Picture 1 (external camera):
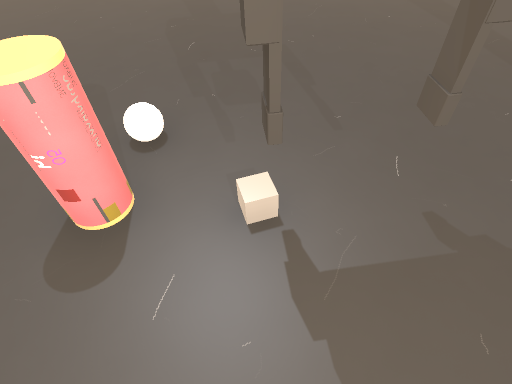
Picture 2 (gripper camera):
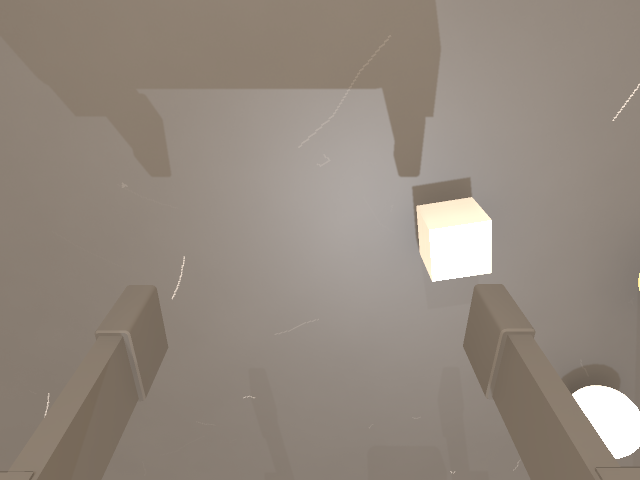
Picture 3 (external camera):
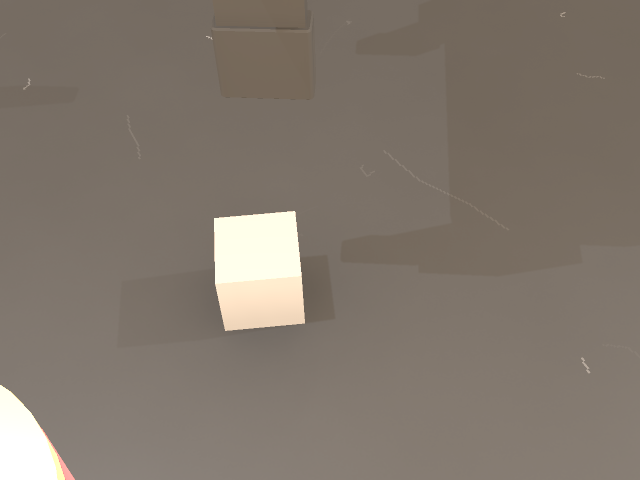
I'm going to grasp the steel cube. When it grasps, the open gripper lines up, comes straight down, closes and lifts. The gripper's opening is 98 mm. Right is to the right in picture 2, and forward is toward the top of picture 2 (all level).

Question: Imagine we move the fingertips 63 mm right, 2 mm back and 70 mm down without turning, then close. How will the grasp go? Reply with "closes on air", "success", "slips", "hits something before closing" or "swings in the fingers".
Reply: success

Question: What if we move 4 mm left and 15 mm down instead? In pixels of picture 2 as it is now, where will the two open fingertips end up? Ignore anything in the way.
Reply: [163, 292] and [442, 291]
